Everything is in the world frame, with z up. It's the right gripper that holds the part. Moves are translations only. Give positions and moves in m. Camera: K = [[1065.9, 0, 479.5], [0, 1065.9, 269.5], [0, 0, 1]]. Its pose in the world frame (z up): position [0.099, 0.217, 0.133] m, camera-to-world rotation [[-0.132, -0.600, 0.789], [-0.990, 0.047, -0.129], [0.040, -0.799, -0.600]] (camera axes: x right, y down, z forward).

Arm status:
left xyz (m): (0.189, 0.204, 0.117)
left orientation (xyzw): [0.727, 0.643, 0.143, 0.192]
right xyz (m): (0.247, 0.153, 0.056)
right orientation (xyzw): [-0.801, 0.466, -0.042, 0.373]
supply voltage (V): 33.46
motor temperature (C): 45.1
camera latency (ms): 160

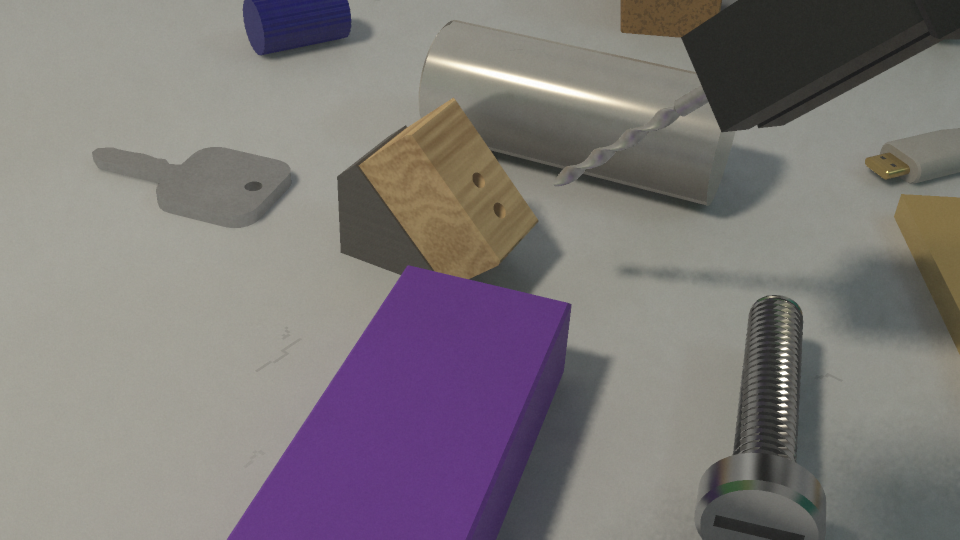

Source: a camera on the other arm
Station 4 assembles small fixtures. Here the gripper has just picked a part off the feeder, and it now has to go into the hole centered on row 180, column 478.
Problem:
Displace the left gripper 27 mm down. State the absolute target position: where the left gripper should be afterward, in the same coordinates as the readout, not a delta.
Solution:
(0.189, 0.204, 0.090)
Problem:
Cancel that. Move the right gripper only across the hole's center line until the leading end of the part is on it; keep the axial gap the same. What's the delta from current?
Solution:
(0.003, 0.004, 0.005)
